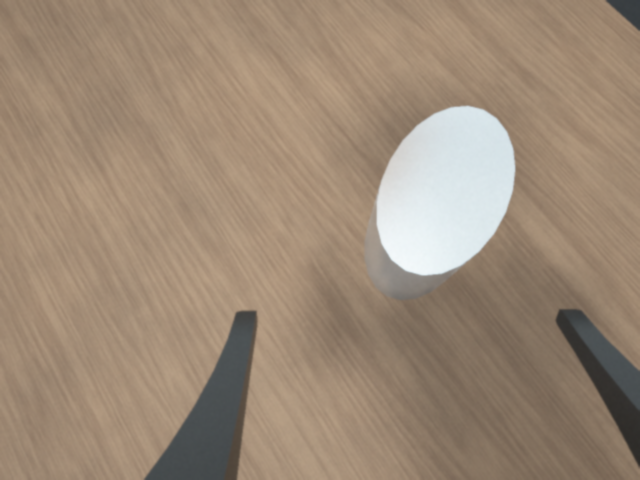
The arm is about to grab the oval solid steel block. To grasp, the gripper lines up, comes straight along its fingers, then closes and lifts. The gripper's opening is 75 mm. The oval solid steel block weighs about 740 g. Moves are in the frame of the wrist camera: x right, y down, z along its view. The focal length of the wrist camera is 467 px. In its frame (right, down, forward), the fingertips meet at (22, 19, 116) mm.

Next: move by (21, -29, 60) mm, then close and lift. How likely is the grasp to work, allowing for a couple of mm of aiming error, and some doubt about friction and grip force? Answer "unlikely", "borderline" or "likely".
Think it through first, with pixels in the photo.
Open fingertips: (335, 213) and (533, 212)
Their height above the table: 24 mm
Way in: clear.
The fingers overlap it by 31 mm from their tips.
Width at the pads: 46 mm
Once gripped, the pads press on it about 10° from head-on.
Weight: about 740 g
Center of mass: (432, 208)
The pads can hold that.
Answer: likely

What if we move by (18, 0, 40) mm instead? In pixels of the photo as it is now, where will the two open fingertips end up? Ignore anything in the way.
(327, 296) and (550, 295)

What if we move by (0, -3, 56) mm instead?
(277, 282) and (480, 281)

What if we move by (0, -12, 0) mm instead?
(257, 267) and (557, 266)

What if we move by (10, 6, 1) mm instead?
(297, 341) and (594, 339)
